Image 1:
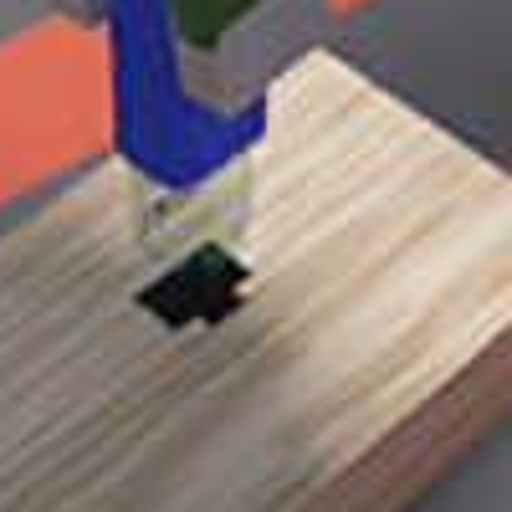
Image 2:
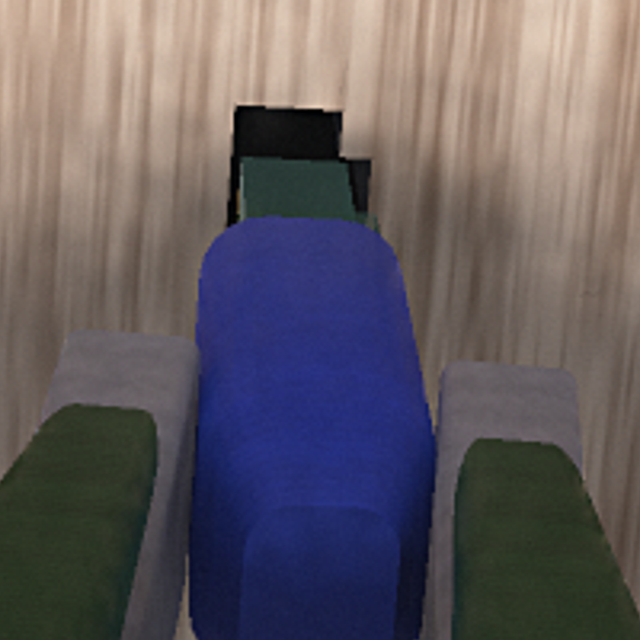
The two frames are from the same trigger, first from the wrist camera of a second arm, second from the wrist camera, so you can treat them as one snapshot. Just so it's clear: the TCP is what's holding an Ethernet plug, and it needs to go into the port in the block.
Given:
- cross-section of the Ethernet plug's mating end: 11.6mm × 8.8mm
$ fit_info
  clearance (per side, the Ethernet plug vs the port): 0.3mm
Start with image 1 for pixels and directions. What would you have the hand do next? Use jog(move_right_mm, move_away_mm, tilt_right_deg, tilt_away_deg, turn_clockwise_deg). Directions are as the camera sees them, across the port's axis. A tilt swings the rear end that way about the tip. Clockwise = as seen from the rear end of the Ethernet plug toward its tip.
jog(0.0, 0.0, 0, 0, 0)
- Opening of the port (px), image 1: (193, 285)
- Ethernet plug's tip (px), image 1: (192, 231)
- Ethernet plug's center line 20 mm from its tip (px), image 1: (190, 101)
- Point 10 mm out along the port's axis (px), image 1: (192, 226)
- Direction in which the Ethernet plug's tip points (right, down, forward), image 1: [0.04, 0.75, 0.66]
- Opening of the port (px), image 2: (282, 194)
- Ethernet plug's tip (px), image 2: (287, 244)
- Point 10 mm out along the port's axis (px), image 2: (287, 249)
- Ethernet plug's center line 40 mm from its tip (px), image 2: (313, 542)
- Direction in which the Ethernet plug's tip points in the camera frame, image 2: [-0.08, -0.23, 0.97]
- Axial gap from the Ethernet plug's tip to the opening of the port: 9 mm
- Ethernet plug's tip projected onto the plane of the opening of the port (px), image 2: (282, 194)
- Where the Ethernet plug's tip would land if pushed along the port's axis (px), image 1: (193, 285)
